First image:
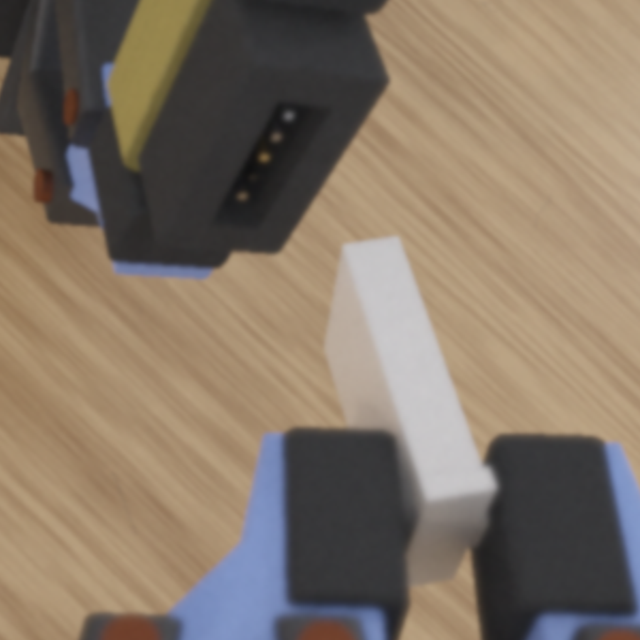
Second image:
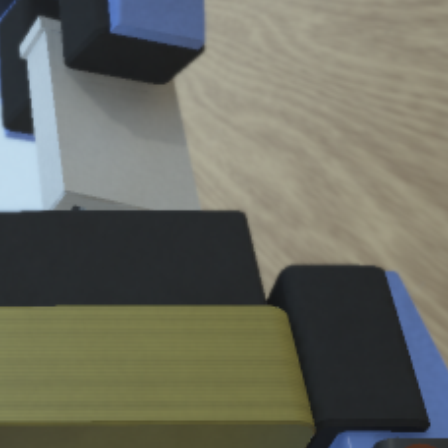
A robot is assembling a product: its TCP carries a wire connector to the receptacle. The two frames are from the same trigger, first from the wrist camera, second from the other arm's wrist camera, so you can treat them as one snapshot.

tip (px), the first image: (358, 292)
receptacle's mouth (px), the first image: (268, 168)
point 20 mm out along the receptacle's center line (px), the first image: (318, 333)
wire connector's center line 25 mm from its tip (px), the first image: (432, 515)
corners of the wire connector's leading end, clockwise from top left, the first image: (341, 242), (397, 234), (373, 337), (323, 345)
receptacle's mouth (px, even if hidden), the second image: (99, 250)
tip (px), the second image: (123, 220)
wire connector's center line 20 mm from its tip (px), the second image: (103, 93)
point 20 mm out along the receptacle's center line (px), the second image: (79, 106)
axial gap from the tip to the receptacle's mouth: 11 mm
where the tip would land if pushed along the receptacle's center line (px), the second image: (136, 300)
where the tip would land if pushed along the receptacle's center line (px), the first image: (331, 210)
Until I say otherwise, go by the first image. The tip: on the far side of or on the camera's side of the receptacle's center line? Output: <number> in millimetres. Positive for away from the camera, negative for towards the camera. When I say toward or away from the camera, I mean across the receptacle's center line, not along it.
+10
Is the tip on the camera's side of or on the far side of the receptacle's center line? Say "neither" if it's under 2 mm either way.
far side
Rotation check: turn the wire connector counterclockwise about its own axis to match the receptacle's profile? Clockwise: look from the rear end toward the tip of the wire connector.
no
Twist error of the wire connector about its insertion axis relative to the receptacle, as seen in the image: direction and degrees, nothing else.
counterclockwise 19.9°
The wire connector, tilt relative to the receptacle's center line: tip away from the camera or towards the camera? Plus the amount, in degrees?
0.0°
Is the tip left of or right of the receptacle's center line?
right
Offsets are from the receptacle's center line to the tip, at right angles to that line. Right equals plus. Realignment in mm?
-5 mm
